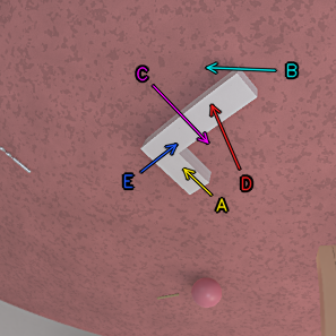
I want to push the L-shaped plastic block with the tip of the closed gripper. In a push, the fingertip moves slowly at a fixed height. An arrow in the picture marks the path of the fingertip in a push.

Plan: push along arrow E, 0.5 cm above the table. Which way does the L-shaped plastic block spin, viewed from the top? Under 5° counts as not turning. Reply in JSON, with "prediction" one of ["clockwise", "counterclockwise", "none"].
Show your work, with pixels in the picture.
The push goes from (141, 171) to (176, 144).
In the picture, it goes mostly right.
The center of mass is at (193, 133).
The push's line passes through the center of mass.
Pushing right, through the center of mass, slides it with almost no turn.
Answer: {"prediction": "none"}
